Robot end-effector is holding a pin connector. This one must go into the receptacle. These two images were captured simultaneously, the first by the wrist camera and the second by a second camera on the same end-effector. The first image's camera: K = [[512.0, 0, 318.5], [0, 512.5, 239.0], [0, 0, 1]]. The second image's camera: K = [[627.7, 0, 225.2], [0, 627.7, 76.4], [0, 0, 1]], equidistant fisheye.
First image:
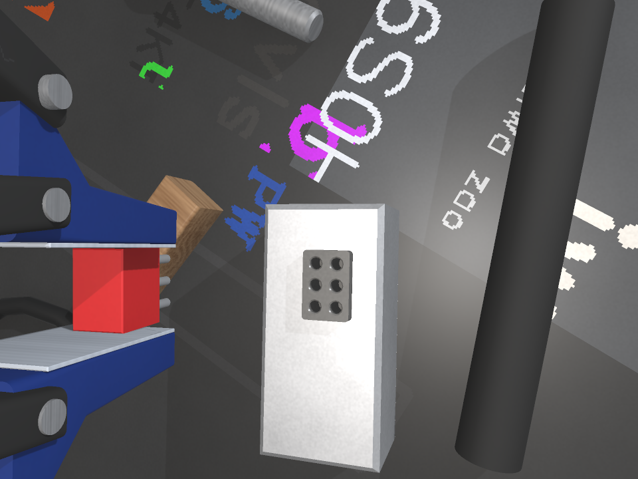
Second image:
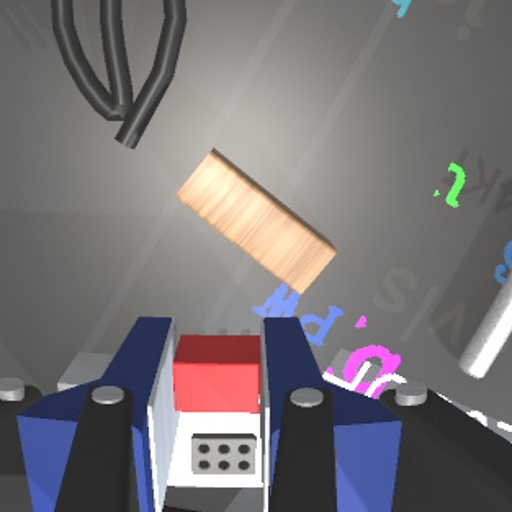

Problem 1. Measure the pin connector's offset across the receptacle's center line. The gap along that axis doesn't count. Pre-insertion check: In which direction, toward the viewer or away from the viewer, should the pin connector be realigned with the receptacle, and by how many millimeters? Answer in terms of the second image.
Away from the viewer, 37.6 mm
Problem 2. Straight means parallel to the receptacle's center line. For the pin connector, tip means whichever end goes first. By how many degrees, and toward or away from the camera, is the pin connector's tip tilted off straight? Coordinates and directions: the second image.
4 degrees, toward the camera.
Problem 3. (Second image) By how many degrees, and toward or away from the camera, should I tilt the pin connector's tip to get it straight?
4 degrees, away from the camera.
